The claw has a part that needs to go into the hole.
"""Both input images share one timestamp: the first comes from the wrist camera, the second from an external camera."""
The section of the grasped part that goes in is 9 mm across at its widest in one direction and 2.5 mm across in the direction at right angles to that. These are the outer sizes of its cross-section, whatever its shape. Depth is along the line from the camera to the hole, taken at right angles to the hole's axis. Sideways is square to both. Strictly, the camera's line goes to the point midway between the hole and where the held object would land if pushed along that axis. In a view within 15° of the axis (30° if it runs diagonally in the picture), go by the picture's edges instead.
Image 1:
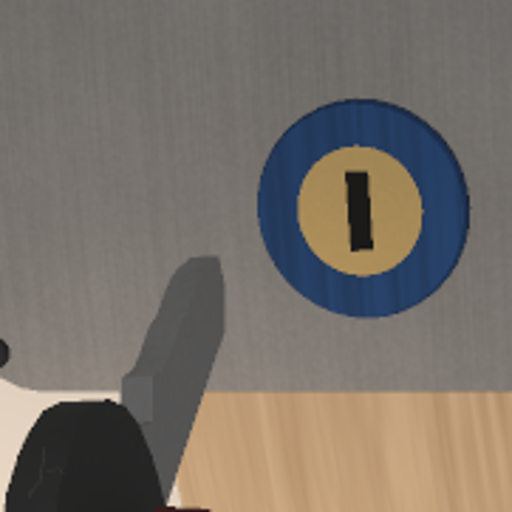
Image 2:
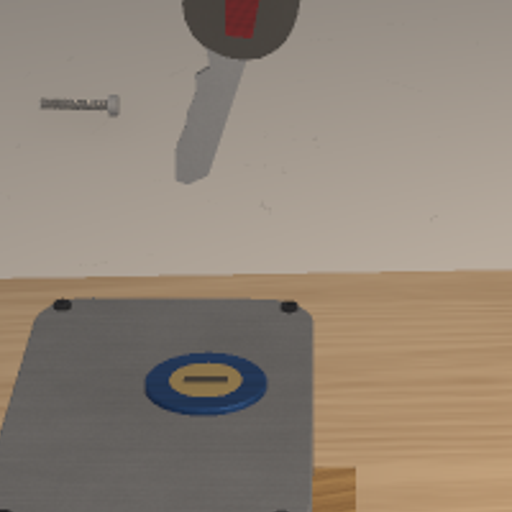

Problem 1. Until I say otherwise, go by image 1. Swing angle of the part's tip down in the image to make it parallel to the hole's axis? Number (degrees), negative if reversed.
19.7
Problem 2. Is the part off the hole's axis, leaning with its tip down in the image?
no
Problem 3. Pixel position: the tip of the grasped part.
(207, 269)
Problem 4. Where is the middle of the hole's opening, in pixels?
(359, 211)
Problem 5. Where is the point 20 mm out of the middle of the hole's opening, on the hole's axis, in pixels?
(303, 249)
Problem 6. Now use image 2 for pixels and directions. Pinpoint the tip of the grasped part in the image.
(181, 180)
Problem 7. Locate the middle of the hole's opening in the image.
(205, 379)
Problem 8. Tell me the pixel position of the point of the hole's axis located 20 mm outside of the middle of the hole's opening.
(203, 292)
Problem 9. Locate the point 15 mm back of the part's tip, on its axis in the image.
(205, 109)
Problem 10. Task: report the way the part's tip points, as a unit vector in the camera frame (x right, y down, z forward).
[-0.34, 0.88, 0.33]
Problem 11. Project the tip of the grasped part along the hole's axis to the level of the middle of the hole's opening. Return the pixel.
(187, 380)
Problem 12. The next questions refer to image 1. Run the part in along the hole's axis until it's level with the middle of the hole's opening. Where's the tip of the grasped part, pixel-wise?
(355, 179)
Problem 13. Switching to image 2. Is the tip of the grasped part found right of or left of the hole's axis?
left
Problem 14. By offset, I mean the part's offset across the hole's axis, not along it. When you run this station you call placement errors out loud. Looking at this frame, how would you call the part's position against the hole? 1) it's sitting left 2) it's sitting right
1
